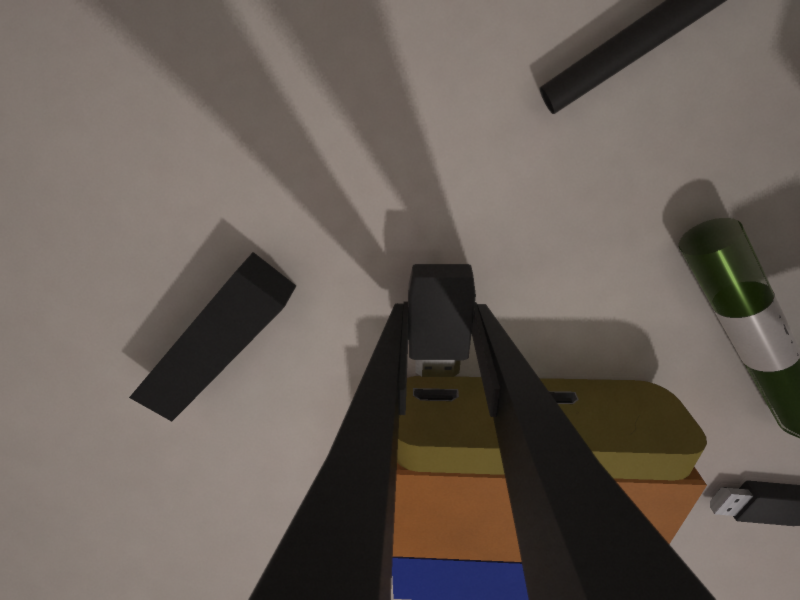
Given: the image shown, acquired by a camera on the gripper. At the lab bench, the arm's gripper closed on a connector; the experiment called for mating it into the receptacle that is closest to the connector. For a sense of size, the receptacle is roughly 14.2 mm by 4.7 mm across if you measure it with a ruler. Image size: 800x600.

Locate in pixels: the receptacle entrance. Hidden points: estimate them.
(435, 394)
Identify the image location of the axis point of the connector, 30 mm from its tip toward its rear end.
(441, 296)
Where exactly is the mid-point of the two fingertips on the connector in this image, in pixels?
(439, 312)
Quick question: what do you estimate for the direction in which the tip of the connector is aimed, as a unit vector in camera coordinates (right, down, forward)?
[0.02, 0.80, 0.59]
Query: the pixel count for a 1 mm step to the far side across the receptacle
2.2
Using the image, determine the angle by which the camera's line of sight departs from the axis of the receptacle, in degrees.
45°
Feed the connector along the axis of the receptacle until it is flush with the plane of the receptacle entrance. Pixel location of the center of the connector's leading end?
(436, 392)
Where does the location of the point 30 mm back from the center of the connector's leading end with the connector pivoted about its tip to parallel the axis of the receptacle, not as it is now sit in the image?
(440, 291)
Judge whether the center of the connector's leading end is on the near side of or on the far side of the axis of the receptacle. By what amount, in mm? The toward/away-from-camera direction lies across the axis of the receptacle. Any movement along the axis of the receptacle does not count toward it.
far side, 1.2 mm
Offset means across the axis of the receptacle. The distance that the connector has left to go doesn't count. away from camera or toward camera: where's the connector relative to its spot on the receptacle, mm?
away from camera, 1.2 mm
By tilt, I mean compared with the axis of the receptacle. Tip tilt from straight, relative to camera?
5° away from the camera.
